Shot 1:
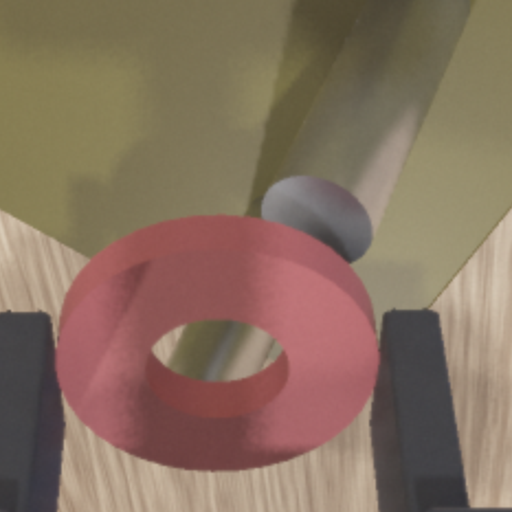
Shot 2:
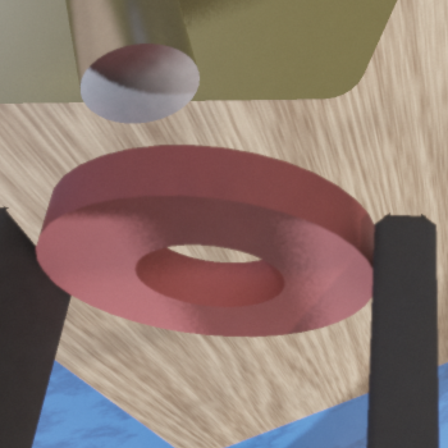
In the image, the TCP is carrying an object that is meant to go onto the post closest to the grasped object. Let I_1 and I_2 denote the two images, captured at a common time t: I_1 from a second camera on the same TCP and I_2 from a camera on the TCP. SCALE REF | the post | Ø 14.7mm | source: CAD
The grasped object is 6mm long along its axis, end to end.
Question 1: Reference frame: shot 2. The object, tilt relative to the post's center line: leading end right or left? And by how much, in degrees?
20° right
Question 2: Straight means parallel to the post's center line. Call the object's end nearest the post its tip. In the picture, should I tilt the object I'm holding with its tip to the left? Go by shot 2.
Yes
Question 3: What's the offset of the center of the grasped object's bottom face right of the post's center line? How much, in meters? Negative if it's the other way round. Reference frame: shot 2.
0.0047
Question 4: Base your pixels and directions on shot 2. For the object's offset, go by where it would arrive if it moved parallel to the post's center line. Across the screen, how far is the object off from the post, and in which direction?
4.7 mm to the right
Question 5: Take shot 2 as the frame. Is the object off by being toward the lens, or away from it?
Away from the lens, 1.1 mm.
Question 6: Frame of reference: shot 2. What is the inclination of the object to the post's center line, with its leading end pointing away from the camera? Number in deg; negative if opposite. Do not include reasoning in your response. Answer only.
-4
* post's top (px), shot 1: (316, 222)
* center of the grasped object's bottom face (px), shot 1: (217, 334)
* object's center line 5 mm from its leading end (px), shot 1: (217, 365)
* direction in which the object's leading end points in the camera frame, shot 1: [-0.01, -0.75, 0.66]
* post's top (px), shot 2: (141, 85)
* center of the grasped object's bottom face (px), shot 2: (218, 231)
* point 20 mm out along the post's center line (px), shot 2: (170, 212)
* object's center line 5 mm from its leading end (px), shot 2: (212, 272)
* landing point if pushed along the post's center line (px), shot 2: (179, 83)
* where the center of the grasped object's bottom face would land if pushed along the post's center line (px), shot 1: (282, 205)
